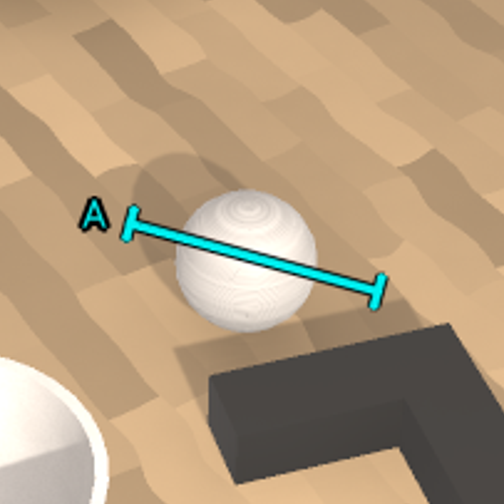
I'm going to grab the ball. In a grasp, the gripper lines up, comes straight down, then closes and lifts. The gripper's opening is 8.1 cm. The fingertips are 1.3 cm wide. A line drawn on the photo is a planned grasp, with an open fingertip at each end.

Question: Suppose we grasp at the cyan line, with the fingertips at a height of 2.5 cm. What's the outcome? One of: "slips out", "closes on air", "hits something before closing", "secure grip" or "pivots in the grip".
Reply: secure grip
